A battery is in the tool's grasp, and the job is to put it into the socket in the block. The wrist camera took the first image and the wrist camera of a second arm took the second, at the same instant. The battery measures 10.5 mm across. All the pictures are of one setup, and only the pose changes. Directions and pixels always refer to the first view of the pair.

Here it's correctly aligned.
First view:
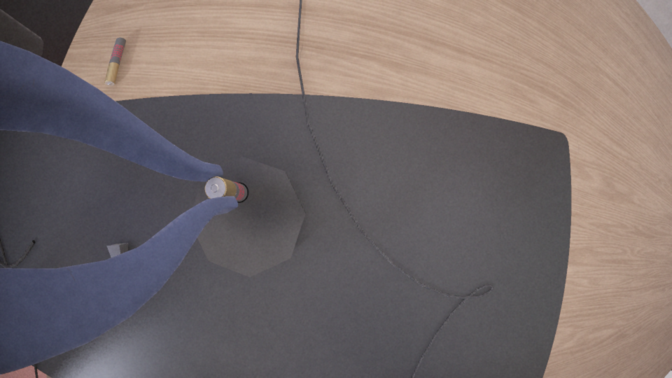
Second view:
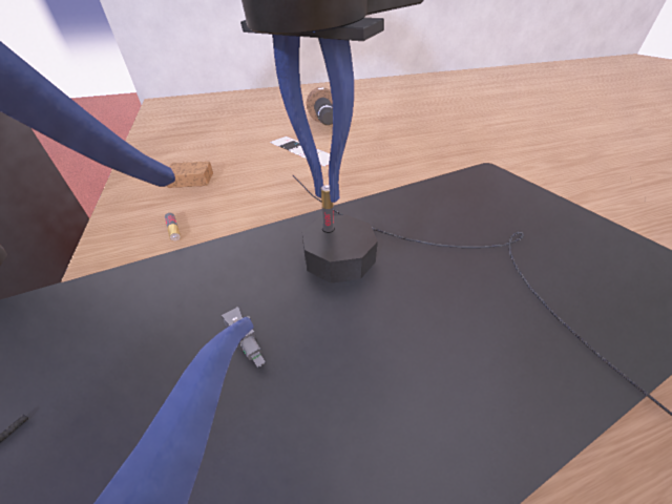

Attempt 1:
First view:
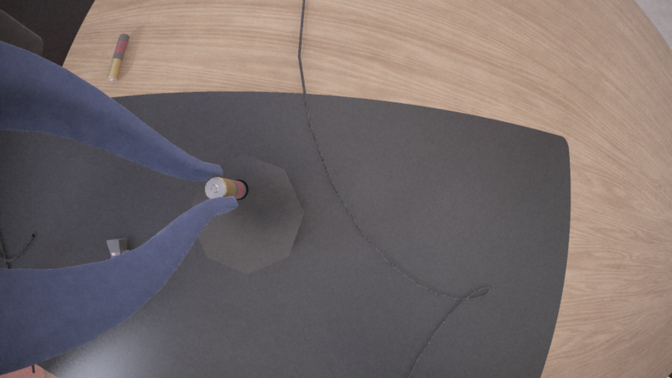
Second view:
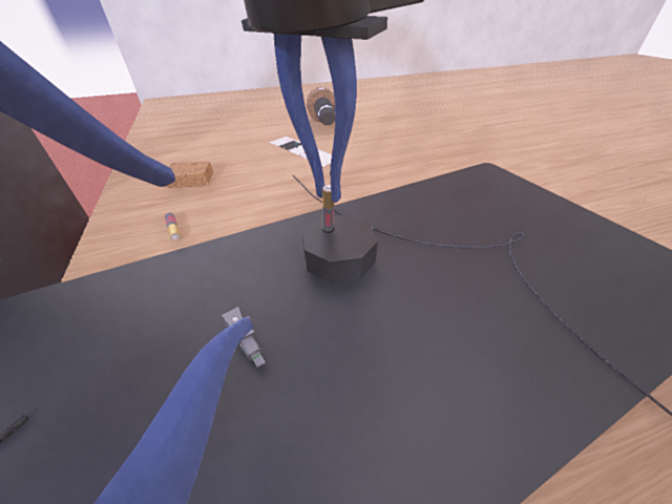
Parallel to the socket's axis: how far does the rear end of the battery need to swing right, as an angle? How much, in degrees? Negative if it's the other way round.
-1
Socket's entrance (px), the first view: [238, 189]
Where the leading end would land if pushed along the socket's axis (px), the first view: [238, 190]
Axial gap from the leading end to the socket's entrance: 0.9 mm

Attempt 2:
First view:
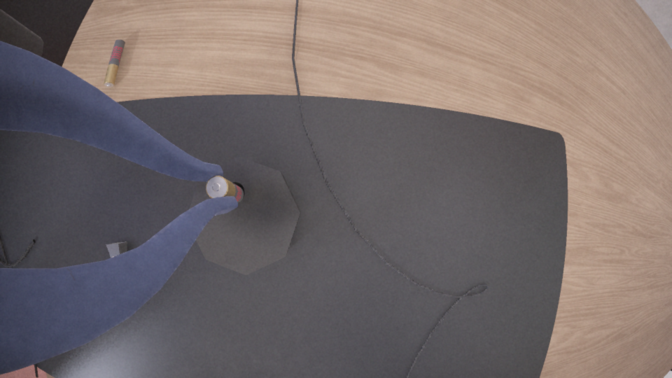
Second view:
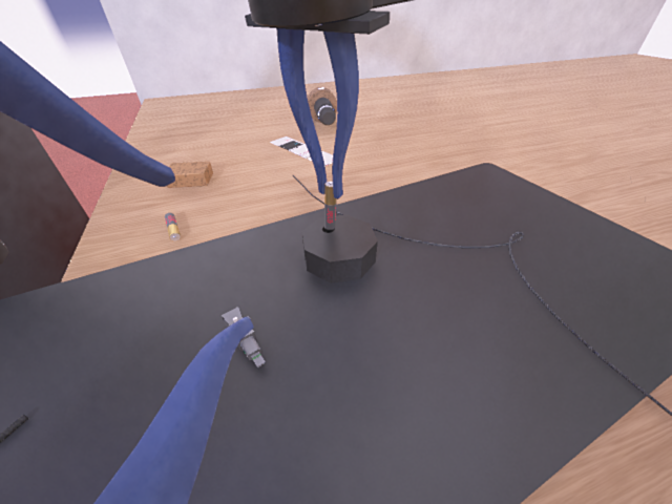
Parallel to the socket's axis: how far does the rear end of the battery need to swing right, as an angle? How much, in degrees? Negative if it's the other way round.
-4
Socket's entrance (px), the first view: [235, 192]
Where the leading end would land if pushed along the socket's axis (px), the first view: [236, 194]
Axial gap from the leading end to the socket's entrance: 3.2 mm

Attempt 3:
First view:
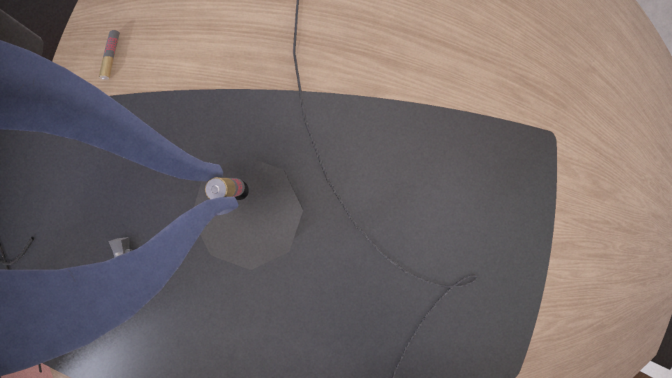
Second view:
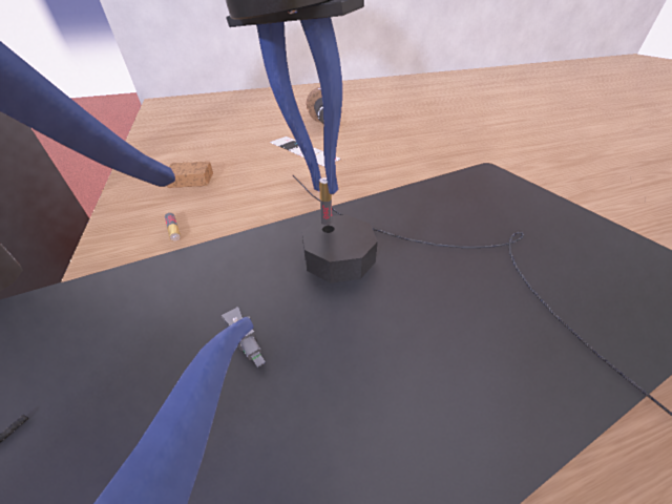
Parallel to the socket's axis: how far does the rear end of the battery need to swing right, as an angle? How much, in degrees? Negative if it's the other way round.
0
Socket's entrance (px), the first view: [239, 190]
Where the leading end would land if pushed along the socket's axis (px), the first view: [238, 186]
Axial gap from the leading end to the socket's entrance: 6.7 mm

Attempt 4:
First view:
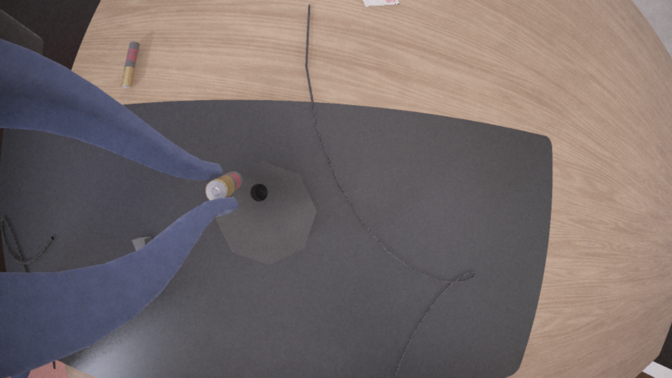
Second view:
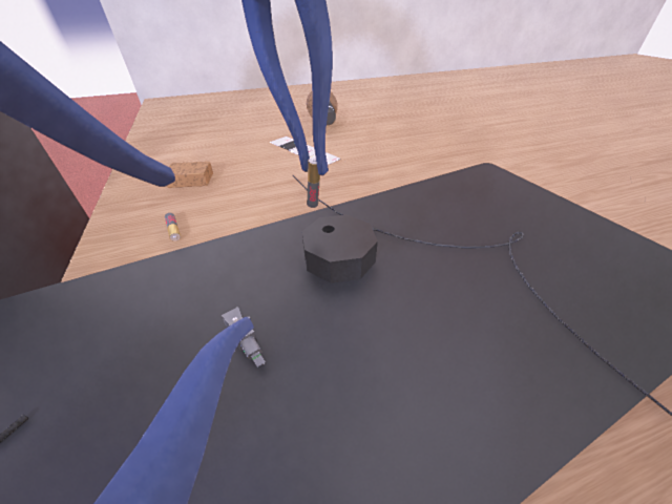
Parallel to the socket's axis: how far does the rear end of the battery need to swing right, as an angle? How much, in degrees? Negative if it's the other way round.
-3
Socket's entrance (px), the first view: [259, 192]
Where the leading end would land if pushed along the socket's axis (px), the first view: [242, 180]
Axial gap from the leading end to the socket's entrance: 26.6 mm

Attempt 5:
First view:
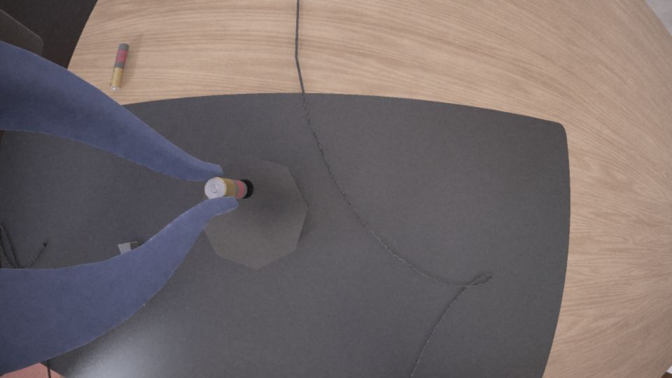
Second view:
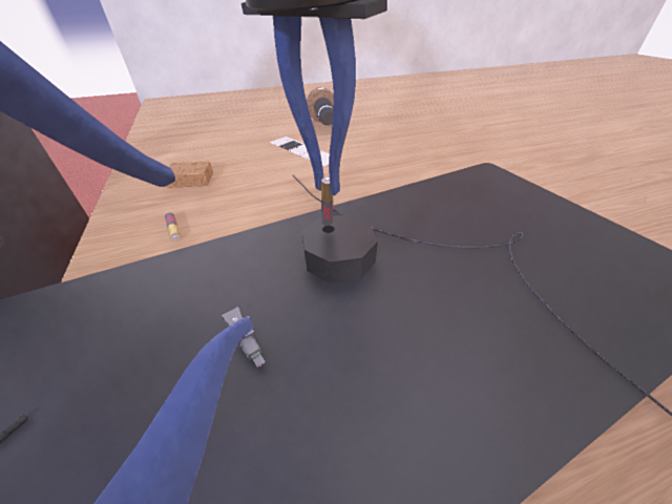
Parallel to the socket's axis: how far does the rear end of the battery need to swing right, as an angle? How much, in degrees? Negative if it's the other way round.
-1
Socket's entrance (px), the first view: [244, 189]
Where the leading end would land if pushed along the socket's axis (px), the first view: [242, 190]
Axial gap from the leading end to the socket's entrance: 8.6 mm
